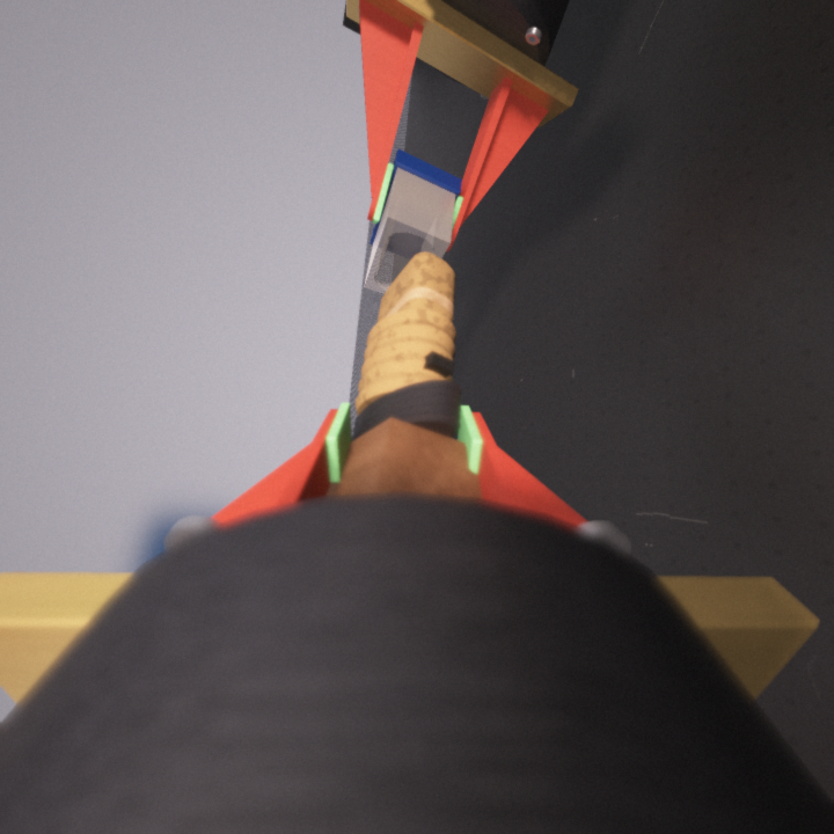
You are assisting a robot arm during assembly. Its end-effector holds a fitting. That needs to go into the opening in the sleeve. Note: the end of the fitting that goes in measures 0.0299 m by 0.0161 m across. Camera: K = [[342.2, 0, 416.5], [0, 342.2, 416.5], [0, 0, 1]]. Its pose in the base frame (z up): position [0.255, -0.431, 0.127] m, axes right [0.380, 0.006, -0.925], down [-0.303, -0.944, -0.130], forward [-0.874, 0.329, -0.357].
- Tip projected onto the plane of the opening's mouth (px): (423, 237)
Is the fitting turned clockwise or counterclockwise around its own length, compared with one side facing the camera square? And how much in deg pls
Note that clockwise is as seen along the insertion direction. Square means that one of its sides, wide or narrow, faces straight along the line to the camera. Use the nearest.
Clockwise, 28 degrees
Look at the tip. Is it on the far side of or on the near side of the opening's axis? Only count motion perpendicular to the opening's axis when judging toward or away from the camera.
Near side
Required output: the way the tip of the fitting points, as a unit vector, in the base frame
[-0.06, 0.99, -0.12]
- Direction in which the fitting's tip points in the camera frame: [0.09, -0.90, 0.42]
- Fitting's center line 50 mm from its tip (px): (400, 414)
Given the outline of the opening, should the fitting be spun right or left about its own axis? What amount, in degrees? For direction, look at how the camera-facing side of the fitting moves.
Left, 12 degrees
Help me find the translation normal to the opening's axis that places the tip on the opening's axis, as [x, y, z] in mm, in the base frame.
[-17.1, 0.2, 1.9]
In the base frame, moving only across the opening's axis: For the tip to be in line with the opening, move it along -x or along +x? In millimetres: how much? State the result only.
-x, 17 mm
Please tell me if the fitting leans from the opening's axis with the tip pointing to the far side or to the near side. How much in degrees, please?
Far side, 3 degrees
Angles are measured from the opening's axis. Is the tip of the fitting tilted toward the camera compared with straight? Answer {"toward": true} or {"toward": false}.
{"toward": false}
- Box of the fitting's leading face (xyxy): [386, 252, 450, 309]
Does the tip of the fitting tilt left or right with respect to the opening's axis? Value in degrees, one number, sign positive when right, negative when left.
-1
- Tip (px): (417, 283)
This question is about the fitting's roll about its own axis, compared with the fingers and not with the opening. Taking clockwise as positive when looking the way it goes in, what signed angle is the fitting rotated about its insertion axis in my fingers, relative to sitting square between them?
31°
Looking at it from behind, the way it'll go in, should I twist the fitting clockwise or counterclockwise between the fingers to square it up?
counterclockwise
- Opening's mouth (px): (403, 267)
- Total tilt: 3 degrees
